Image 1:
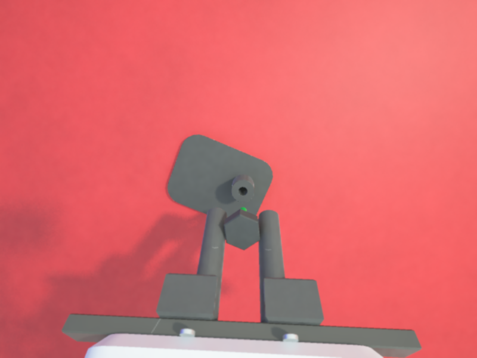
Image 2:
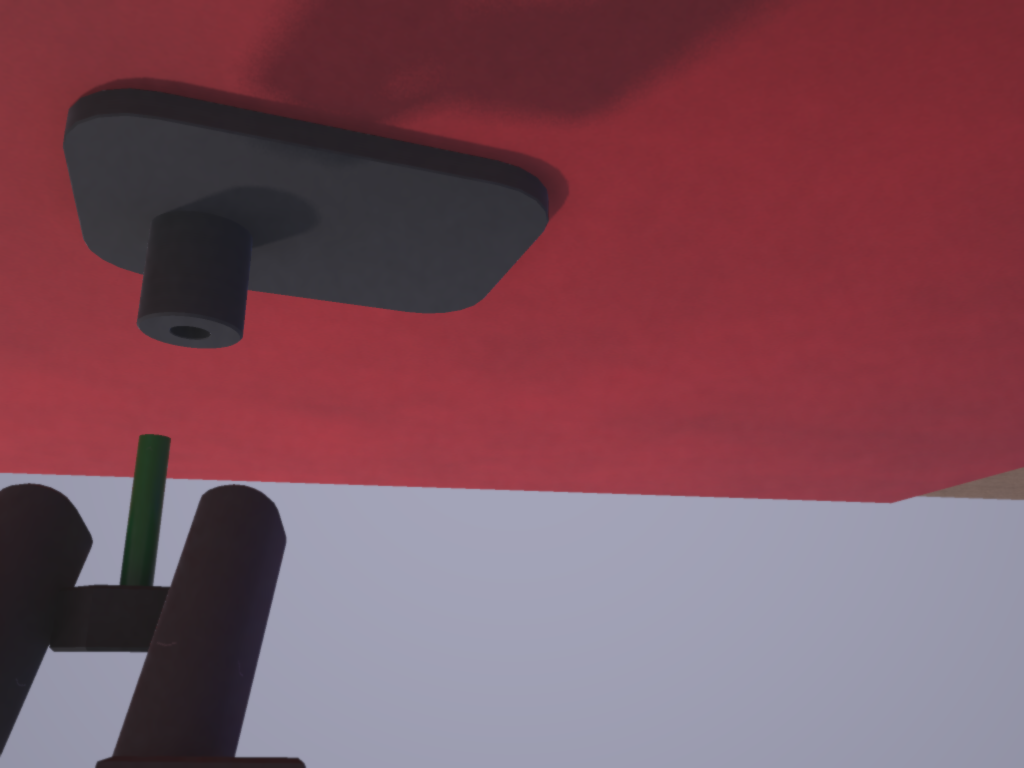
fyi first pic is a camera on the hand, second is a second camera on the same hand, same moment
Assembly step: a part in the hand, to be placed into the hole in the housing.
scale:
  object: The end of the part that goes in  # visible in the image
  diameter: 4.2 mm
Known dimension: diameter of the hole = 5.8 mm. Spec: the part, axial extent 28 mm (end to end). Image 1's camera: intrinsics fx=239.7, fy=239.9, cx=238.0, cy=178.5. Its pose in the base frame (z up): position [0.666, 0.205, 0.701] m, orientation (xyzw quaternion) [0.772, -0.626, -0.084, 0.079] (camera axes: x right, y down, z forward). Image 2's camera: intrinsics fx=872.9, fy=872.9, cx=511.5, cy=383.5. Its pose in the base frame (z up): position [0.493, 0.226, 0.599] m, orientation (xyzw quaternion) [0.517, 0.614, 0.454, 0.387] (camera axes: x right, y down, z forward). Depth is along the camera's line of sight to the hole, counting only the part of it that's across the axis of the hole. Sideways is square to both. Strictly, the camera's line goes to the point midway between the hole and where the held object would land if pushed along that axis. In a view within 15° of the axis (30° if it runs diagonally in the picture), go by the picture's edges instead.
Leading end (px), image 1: (243, 210)
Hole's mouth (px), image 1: (242, 191)
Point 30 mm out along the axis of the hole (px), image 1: (242, 207)
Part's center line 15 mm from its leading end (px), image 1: (242, 221)
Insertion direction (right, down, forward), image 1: [0.03, -0.23, 0.97]
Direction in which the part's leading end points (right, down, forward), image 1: [0.04, -0.24, 0.97]
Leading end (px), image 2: (155, 437)
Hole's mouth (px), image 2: (190, 333)
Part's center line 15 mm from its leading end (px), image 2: (141, 547)
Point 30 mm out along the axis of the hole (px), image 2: (166, 532)
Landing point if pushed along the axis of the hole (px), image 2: (170, 317)
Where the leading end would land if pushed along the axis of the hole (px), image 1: (243, 200)

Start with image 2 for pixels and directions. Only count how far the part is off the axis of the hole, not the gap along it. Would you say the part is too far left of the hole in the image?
Yes

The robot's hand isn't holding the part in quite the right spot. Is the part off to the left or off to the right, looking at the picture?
It's off to the left.

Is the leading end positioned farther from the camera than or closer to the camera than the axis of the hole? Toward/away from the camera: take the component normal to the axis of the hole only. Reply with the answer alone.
Closer

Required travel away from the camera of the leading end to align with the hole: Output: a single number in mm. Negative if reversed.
6

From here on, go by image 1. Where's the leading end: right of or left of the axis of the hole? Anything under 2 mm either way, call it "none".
none
